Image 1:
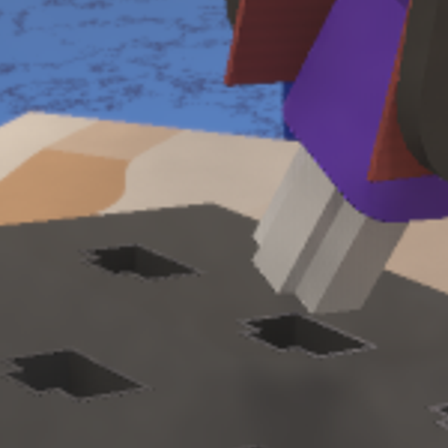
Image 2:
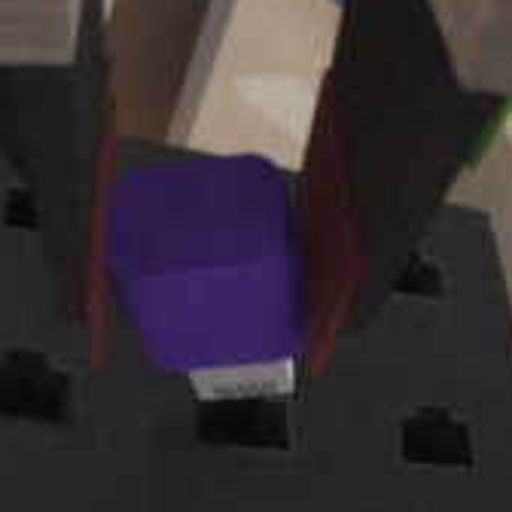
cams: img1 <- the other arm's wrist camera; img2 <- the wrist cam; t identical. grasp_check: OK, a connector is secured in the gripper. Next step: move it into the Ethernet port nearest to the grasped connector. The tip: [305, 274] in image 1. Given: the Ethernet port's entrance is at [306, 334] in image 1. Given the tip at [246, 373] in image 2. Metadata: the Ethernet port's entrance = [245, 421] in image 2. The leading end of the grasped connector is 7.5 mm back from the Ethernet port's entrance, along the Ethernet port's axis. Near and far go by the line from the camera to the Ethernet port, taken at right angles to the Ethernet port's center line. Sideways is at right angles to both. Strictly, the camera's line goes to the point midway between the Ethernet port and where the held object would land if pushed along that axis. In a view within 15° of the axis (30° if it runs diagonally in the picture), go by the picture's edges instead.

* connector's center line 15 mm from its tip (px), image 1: [366, 162]
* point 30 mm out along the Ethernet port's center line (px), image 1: [333, 51]
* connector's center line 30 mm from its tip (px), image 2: [199, 237]
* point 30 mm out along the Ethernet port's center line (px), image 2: [340, 304]
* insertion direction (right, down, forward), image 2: [-0.21, 0.57, 0.79]
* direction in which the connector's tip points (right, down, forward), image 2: [0.28, 0.56, 0.78]
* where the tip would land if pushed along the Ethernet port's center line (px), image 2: [228, 398]
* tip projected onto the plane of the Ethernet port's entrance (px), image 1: [298, 345]
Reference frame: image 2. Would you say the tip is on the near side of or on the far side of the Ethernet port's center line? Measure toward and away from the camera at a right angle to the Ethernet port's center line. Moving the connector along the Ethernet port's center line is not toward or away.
far side
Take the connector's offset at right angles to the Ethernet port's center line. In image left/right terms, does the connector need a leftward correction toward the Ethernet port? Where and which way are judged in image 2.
No
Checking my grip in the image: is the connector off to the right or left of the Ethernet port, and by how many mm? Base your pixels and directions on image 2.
Left, 4 mm
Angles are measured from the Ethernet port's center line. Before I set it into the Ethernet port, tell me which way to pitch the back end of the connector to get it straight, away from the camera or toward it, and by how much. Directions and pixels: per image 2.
Away from the camera by 18°
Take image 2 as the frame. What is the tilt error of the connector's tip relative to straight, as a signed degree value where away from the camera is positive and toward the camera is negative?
+18°
